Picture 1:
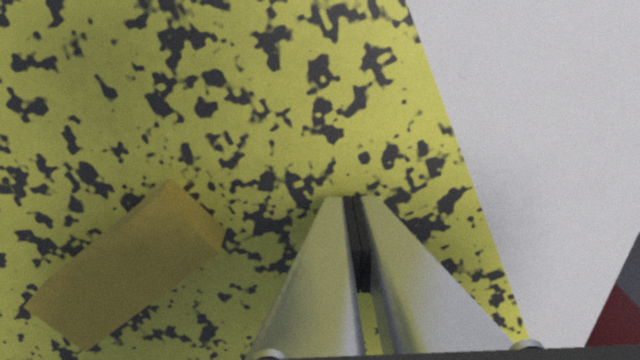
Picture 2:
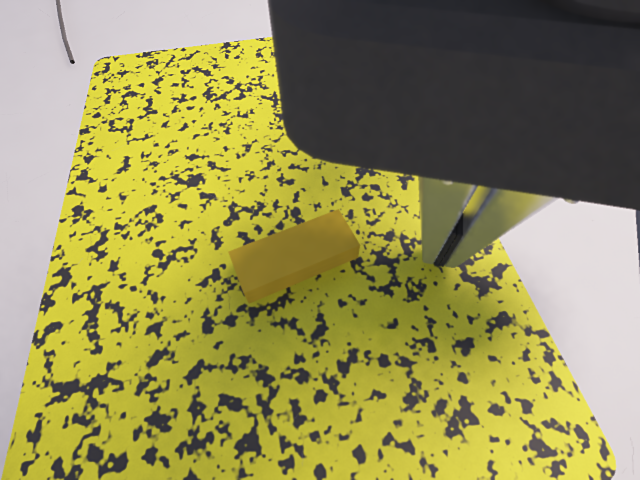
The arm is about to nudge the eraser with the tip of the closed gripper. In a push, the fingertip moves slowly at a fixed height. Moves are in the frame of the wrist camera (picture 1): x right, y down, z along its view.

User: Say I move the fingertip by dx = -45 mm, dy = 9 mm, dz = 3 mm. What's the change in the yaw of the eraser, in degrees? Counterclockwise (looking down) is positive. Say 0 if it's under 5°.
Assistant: 0
